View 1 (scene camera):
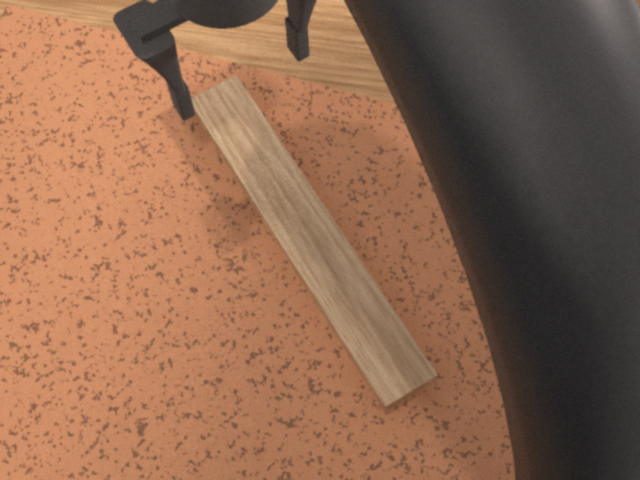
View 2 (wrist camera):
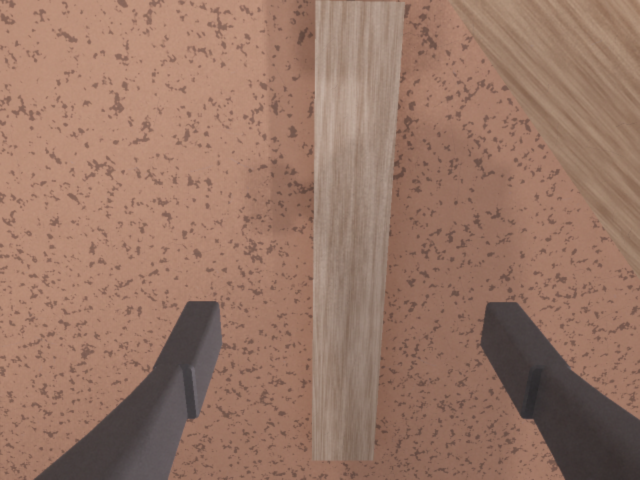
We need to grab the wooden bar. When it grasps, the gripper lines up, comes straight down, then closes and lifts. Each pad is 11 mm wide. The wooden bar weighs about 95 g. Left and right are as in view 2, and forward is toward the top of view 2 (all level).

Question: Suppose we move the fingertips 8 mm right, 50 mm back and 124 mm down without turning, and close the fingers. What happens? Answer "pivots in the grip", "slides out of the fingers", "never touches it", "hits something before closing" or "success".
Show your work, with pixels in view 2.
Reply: Open fingertips: [284, 283] and [411, 283]
Their height above the table: 23 mm
Way in: clear.
Between the pads: nothing. They close 9 mm short of it.
Answer: never touches it

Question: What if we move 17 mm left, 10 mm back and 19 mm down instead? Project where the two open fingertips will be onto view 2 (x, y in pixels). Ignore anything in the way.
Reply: [181, 319] and [404, 319]

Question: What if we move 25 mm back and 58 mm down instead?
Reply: [253, 302] and [427, 302]
